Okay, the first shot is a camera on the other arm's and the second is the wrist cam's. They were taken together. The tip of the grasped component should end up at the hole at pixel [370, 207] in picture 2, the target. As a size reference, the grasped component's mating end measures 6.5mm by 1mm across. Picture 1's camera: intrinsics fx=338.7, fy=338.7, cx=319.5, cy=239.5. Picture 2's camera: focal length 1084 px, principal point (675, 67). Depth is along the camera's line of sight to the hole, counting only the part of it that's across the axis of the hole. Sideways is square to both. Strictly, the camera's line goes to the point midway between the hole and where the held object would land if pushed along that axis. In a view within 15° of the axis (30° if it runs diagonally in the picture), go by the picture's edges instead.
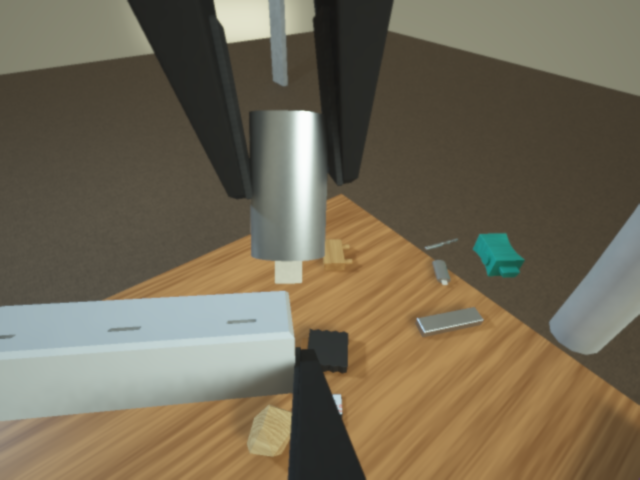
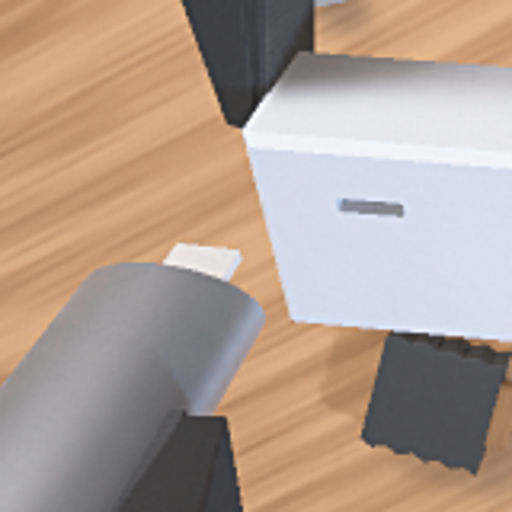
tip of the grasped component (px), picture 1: (288, 282)
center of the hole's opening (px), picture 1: (241, 321)
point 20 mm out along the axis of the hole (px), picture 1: (236, 244)
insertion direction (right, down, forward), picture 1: [0.00, 0.97, 0.23]
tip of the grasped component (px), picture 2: (209, 250)
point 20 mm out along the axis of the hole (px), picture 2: (298, 356)
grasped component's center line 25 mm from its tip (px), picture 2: (57, 476)
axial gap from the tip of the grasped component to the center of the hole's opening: 10.8 mm
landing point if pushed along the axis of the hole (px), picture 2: (255, 178)
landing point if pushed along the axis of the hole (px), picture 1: (289, 323)
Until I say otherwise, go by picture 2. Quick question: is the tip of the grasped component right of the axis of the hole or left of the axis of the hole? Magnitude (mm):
left, 11.7 mm
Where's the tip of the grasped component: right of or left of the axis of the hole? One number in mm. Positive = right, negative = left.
-11.7
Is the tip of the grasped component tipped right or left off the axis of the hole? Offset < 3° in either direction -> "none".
none
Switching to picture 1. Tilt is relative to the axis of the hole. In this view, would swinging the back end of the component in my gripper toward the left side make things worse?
No
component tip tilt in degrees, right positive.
-2
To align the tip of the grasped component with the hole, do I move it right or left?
left
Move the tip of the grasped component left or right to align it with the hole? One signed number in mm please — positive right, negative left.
-11.8
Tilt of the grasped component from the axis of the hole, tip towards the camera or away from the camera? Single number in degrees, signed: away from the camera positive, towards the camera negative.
0
